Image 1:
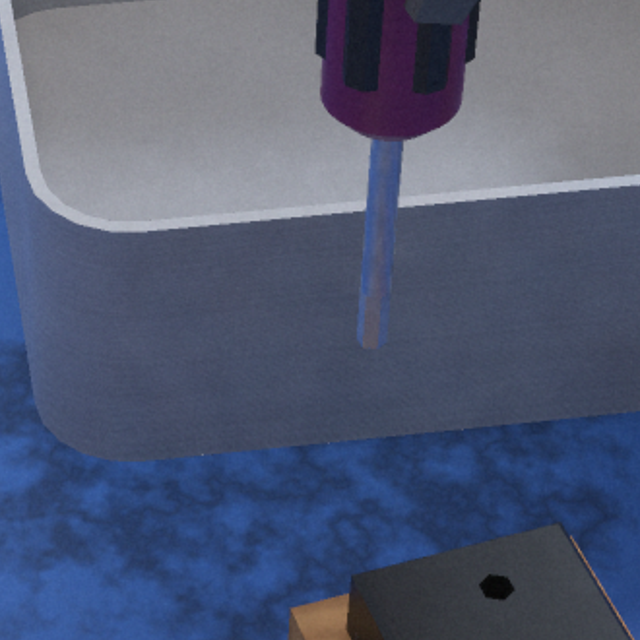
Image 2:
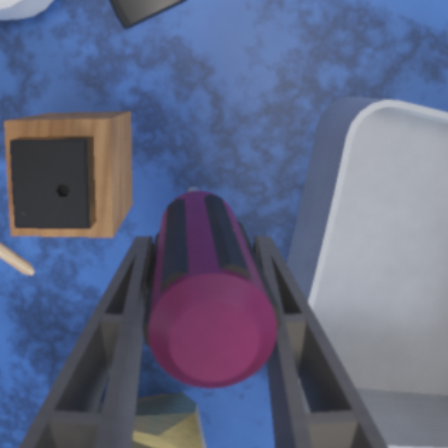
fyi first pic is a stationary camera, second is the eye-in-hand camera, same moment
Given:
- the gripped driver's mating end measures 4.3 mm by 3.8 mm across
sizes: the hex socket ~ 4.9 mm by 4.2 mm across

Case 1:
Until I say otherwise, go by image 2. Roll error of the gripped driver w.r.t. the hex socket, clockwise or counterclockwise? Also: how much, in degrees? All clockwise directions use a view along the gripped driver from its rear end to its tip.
0 deg
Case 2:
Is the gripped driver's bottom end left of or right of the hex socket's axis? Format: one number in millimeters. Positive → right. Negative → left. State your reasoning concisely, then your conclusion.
Tip at [193, 192], hex socket at [62, 190]
Gap along the axis ≈ 5.0 mm
Pushed straight in, it lands at [193, 189]
Its miss has a component of 131.7 px right
Scale that way ≈ 2.99 px/mm
Offset = 131.7 / 2.99 = 44.0 mm
Answer: 44.0
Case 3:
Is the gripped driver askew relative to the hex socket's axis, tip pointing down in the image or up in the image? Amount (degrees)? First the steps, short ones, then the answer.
Tip at [193, 192]
50 mm back along its center line: [199, 235]
If it were straight, that would be at [190, 233]
The difference has a component of 2.2 px down in the image
At about 4.16 px/mm, that's 2.2 / 4.16 = 0.5 mm
Its rear end leans asin(0.5 / 50) = 1° that way, so its tip points up in the image
Answer: Up, 1 deg
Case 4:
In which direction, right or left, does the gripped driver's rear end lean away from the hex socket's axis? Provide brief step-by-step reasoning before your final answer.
Tip at [193, 192]
50 mm back along its center line: [199, 235]
If it were straight, that would be at [190, 233]
The difference has a component of 9.5 px right
At about 4.3 px/mm, that's 9.5 / 4.3 = 2.2 mm
Its rear end leans asin(2.2 / 50) = 3° that way, so its tip points left
Answer: Right
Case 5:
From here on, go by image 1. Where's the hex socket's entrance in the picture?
[496, 587]
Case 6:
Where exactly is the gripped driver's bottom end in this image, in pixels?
[371, 341]
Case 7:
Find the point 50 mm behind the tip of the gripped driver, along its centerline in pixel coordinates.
[394, 52]
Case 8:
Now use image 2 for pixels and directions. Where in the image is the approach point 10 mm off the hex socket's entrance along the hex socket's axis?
[55, 196]
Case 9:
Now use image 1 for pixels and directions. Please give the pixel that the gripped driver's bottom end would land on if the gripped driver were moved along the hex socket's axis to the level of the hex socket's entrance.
[369, 366]
